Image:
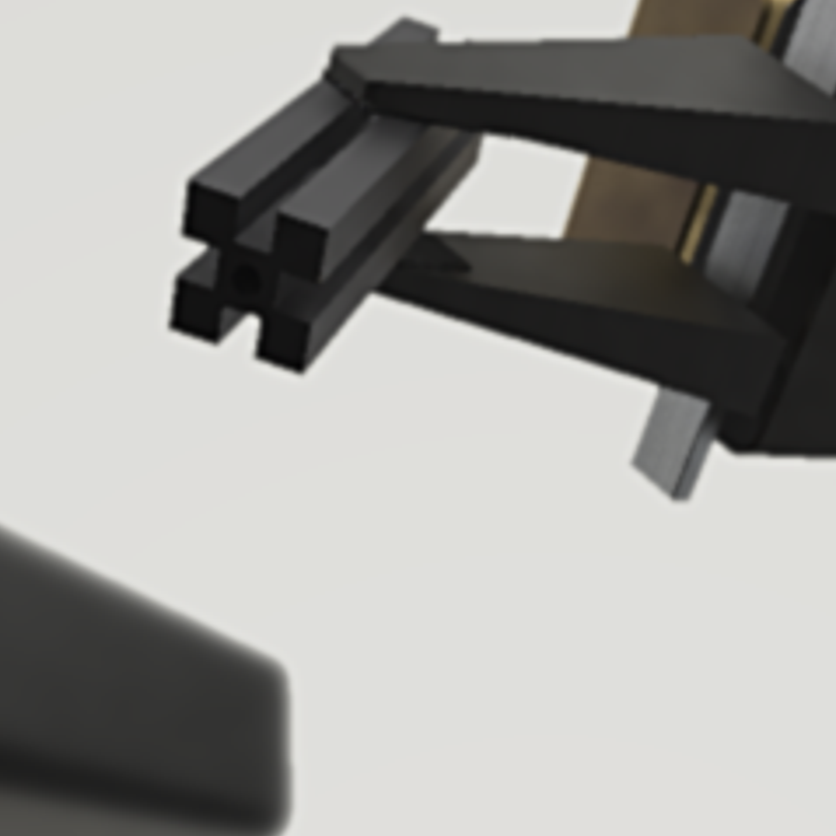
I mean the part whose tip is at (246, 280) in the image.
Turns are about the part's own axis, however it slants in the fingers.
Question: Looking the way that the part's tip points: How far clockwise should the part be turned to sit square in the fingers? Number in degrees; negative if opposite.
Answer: -4
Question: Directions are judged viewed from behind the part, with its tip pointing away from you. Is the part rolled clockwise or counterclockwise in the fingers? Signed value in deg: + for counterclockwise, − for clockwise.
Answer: -4
